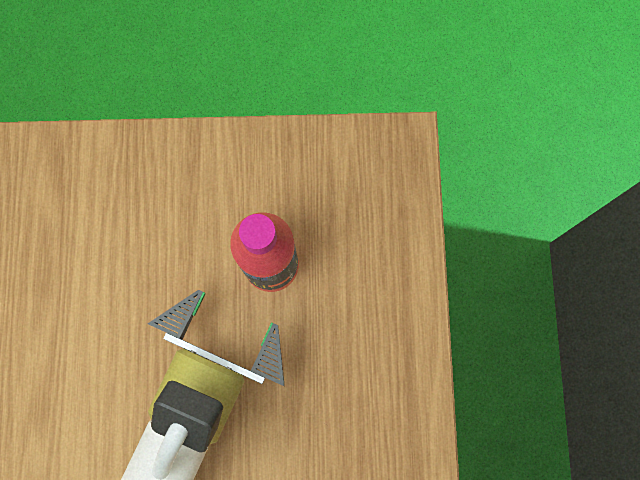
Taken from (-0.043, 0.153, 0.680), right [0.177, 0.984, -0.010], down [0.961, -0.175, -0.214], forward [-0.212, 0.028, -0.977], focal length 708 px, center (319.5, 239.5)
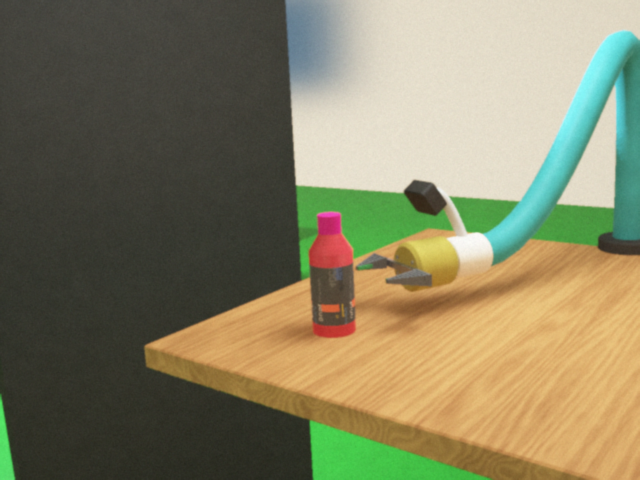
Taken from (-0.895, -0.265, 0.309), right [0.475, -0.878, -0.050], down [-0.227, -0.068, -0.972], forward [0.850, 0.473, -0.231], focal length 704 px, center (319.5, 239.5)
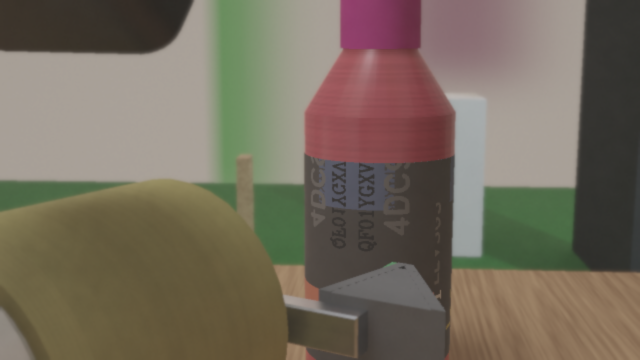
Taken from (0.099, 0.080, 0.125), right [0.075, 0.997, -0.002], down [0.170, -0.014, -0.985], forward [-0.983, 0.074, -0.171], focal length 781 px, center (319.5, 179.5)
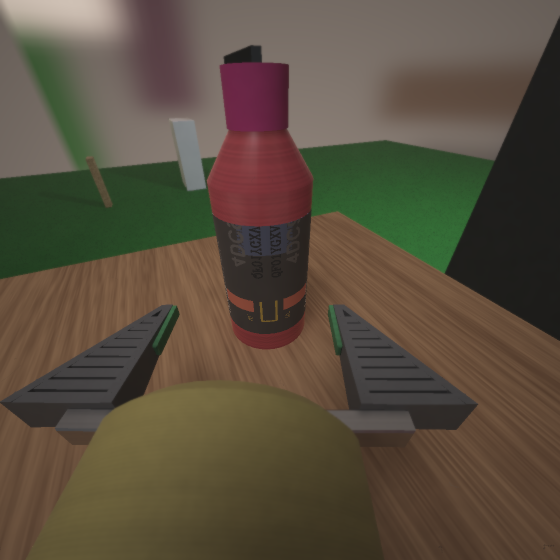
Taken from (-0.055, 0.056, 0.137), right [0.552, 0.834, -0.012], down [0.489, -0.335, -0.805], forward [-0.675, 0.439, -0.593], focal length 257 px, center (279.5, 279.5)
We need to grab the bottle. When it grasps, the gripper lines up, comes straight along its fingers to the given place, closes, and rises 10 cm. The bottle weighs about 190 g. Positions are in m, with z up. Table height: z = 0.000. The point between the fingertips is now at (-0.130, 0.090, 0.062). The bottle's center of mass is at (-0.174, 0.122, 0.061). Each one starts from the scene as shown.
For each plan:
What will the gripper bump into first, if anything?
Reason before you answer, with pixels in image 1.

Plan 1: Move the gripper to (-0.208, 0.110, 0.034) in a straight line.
Path of the gripper's tip: (238, 307) to (249, 226)
Height above the table: 0.062 m to 0.034 m
After 0.040 m, a finger hits the bottle at (276, 281).
Answer: The bottle

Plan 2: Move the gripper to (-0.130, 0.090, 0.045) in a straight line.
Path of the gripper's tip: (238, 307) to (240, 309)
Height above the table: 0.062 m to 0.045 m
Nothing is in the way.
Answer: Nothing

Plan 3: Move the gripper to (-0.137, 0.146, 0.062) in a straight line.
Path of the gripper's tip: (238, 307) to (299, 288)
Height above the table: 0.062 m to 0.062 m
After 0.043 m, a finger hits the bottle at (252, 279).
Answer: The bottle

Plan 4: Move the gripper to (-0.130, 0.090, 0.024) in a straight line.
Path of the gripper's tip: (238, 307) to (243, 312)
Height above the table: 0.062 m to 0.024 m
After 0.030 m, the body of the gripper hits the table at (211, 388).
Answer: The table
